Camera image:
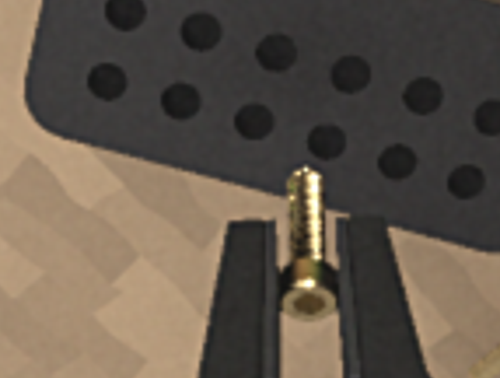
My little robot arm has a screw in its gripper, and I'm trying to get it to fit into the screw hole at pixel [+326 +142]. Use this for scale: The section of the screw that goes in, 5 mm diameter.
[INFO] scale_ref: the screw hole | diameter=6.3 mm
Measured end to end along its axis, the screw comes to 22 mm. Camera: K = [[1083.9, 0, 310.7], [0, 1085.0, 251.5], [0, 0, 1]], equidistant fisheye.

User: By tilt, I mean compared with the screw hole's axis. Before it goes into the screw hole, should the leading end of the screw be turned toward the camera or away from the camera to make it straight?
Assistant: away
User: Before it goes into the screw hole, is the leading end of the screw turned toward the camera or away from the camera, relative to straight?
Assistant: toward
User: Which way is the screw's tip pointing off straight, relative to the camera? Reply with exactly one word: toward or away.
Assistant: toward
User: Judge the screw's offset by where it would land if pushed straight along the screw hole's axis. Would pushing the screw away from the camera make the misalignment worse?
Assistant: No
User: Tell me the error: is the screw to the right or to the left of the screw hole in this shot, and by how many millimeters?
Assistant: To the left, 3.5 millimeters
